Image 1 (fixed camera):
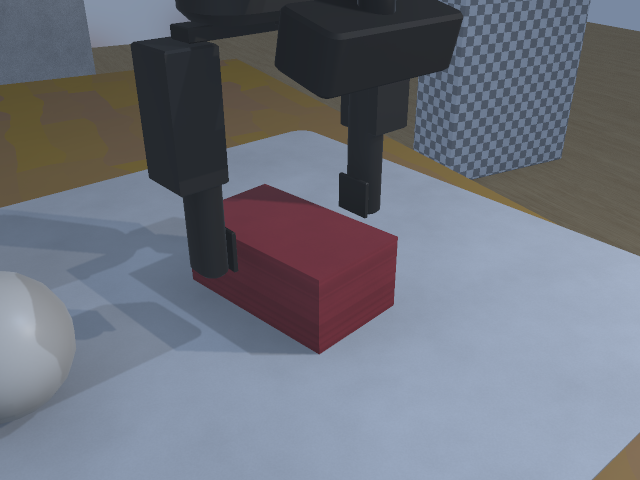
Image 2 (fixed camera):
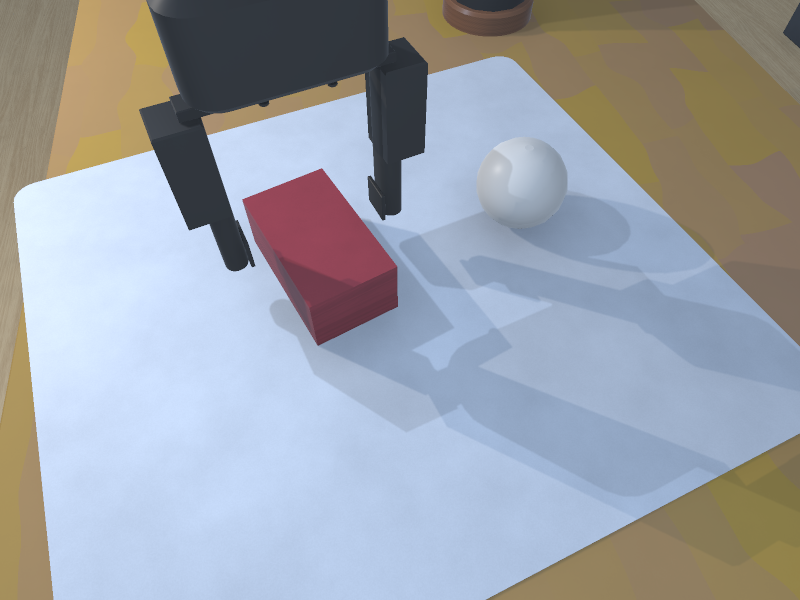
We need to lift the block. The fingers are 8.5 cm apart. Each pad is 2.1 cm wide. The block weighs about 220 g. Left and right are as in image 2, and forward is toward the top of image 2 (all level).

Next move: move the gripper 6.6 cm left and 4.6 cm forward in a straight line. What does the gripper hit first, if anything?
The block
